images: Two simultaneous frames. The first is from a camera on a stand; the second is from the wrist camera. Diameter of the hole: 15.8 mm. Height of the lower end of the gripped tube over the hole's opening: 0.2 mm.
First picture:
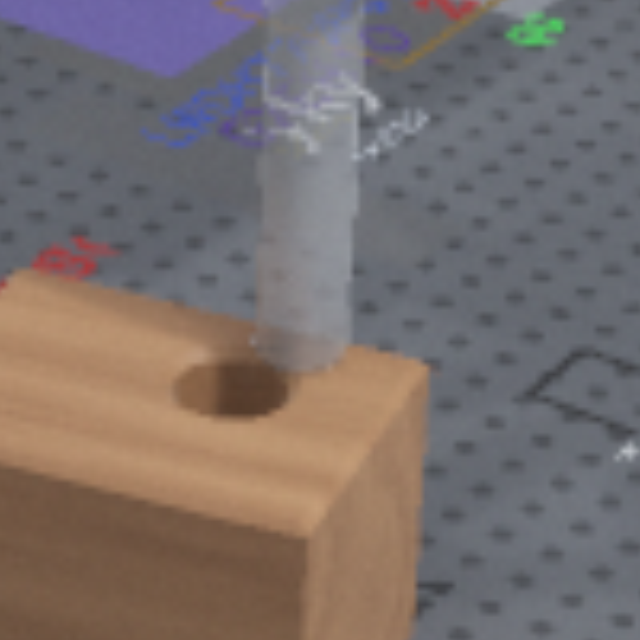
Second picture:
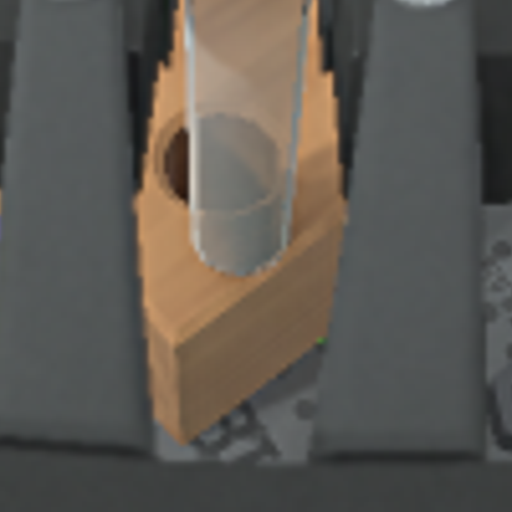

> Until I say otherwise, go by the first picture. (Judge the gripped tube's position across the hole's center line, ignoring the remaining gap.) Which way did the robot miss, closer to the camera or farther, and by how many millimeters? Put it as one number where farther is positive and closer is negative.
+8 mm
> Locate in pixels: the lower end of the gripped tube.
(300, 352)
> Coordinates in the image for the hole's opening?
(230, 382)
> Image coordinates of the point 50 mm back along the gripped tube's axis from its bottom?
(314, 23)
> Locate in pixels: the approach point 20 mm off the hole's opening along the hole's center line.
(234, 252)
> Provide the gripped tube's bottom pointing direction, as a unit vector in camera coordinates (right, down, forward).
[-0.05, 0.85, 0.52]
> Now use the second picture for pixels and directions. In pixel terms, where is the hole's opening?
(221, 157)
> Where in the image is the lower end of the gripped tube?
(240, 235)
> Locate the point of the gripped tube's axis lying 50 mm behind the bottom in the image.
(247, 24)
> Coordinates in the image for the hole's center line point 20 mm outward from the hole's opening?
(222, 80)
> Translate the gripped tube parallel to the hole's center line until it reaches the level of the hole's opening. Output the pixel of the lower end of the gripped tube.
(240, 236)
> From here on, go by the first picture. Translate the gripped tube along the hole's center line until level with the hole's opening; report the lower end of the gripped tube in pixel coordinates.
(300, 353)
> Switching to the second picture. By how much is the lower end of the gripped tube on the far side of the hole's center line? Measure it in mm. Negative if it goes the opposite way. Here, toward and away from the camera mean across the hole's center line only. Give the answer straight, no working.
-12
